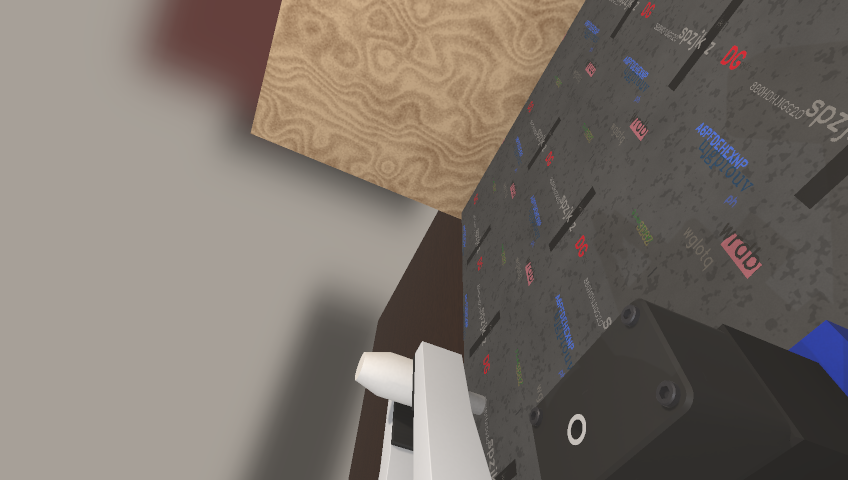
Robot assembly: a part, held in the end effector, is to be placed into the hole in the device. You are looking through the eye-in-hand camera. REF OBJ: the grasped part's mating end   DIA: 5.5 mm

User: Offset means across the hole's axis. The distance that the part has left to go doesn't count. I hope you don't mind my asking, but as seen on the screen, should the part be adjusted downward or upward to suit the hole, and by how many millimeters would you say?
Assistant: Upward, 2.0 mm
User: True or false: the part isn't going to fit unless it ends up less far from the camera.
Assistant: False
